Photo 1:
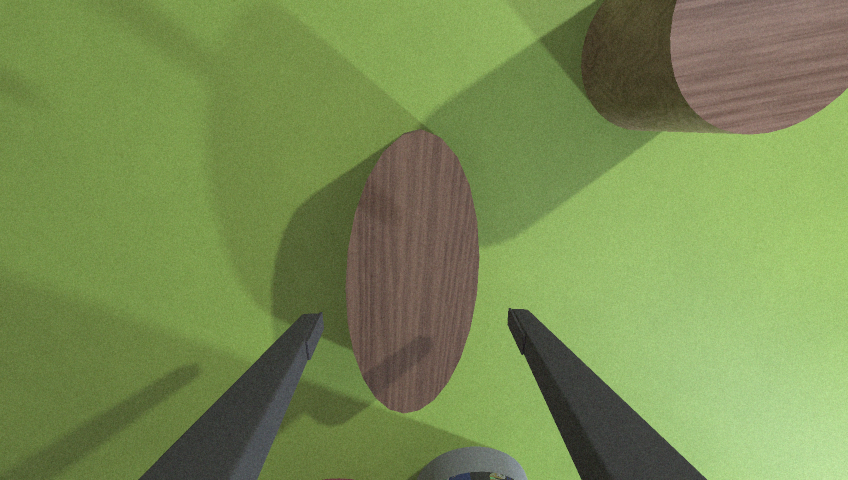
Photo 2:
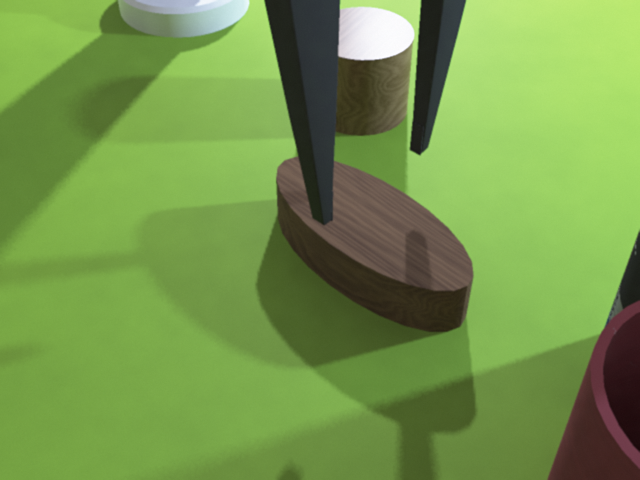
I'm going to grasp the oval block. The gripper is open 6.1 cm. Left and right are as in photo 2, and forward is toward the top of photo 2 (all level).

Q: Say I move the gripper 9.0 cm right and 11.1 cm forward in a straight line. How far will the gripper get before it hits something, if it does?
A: All the way
